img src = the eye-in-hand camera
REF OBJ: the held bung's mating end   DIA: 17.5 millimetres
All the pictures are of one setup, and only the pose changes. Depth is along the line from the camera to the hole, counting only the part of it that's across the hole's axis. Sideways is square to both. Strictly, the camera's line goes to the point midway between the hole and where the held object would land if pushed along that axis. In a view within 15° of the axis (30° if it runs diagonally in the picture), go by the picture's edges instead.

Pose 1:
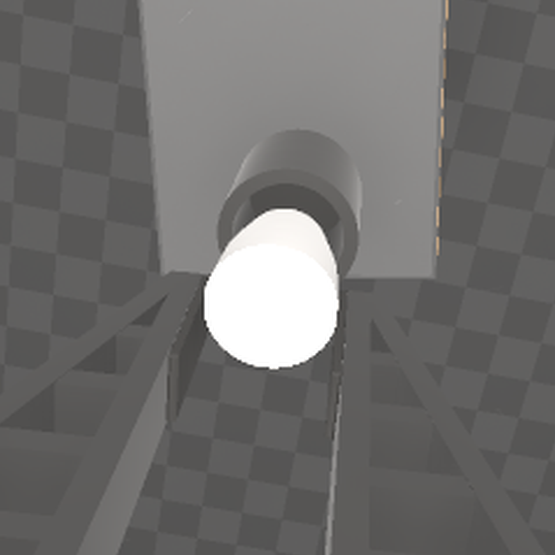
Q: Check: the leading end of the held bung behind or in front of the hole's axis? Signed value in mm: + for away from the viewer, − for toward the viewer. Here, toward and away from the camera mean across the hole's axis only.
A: 0.0

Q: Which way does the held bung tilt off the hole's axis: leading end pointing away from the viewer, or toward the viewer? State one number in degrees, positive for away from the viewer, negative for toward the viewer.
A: 0

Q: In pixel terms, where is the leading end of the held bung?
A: (285, 247)

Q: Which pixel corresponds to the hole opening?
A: (288, 237)

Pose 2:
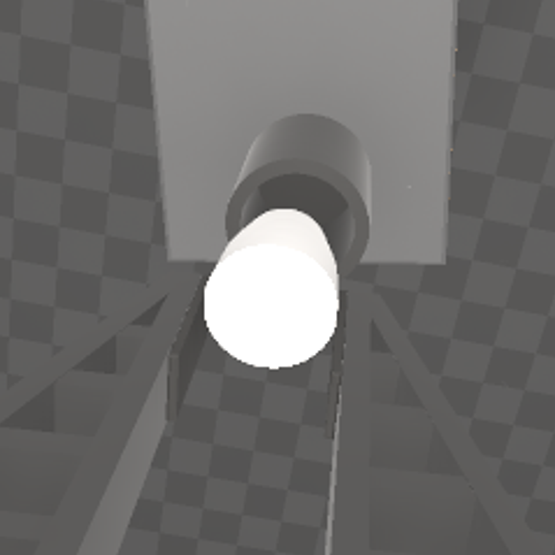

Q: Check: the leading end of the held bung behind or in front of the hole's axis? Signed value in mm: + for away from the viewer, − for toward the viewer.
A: 2.5

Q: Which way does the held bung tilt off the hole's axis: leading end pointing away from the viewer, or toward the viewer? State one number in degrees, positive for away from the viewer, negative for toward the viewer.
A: 2

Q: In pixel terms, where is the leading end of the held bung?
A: (285, 247)

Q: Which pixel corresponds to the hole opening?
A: (297, 227)

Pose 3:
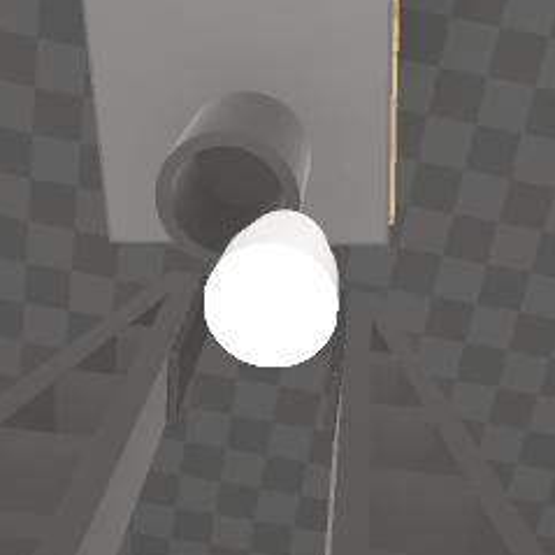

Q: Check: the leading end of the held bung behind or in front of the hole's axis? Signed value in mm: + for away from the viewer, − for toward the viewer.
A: 3.4

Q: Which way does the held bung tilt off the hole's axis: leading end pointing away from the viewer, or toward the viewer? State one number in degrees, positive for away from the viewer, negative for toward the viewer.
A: 3

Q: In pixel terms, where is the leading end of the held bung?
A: (286, 249)

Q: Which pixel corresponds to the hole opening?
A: (227, 201)

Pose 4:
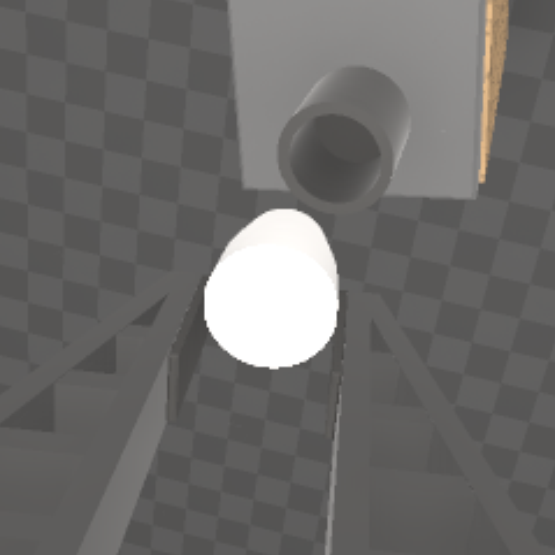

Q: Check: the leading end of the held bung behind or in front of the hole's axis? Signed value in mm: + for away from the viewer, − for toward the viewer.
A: 0.2

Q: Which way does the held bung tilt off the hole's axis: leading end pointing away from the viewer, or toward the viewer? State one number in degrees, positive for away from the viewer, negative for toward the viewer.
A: 9

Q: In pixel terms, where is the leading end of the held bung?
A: (285, 247)

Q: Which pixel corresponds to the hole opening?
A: (335, 159)

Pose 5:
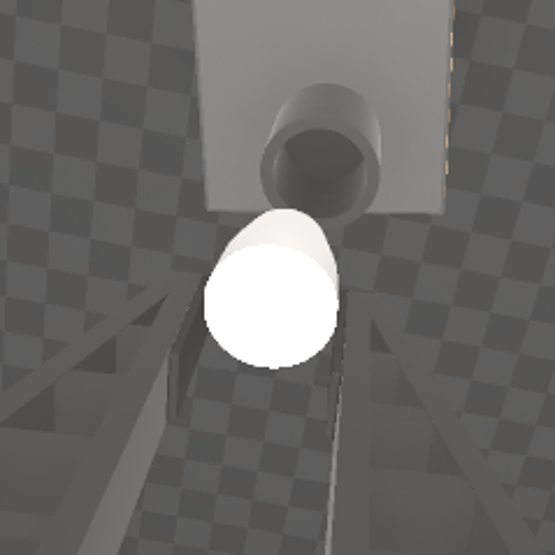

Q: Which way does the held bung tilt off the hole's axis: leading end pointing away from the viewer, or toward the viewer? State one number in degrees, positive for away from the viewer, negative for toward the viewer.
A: 2

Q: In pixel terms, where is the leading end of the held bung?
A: (285, 247)

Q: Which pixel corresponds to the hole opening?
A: (320, 174)

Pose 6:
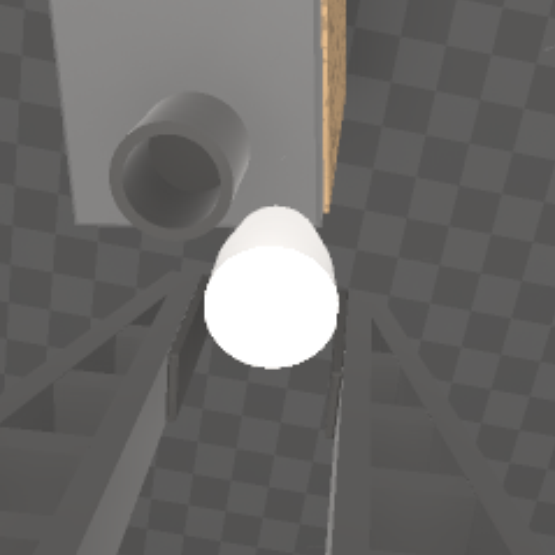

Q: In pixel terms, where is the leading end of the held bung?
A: (276, 245)

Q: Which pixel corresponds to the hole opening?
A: (171, 182)

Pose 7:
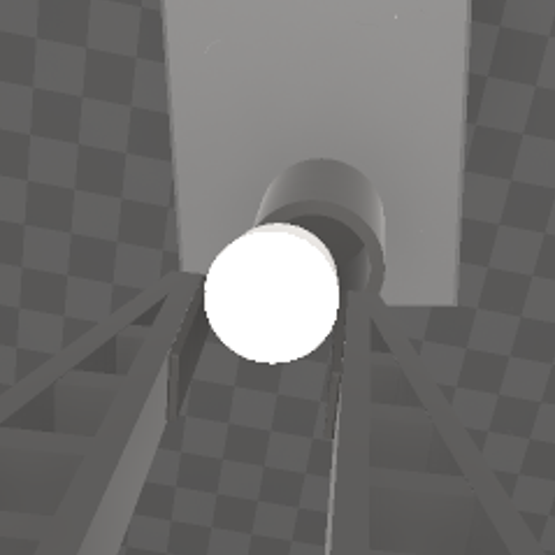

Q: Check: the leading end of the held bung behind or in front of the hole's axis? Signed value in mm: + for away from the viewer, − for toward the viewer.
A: -0.3

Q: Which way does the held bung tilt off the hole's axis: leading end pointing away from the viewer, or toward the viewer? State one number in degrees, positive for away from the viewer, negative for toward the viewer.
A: 10

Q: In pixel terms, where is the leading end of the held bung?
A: (285, 266)

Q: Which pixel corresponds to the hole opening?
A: (314, 268)

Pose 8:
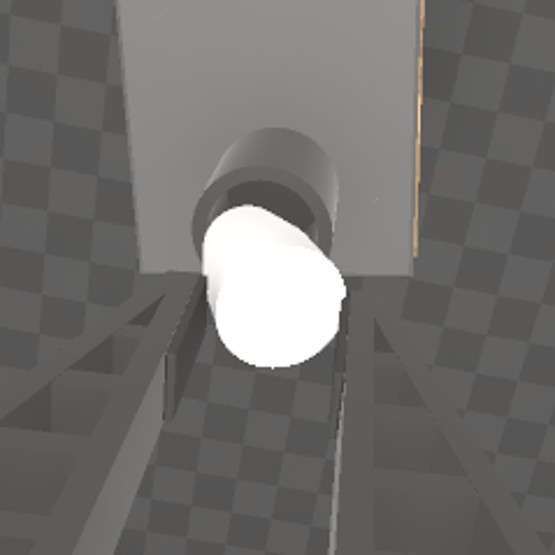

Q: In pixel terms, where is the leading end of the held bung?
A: (244, 245)

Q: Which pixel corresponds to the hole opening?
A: (262, 234)
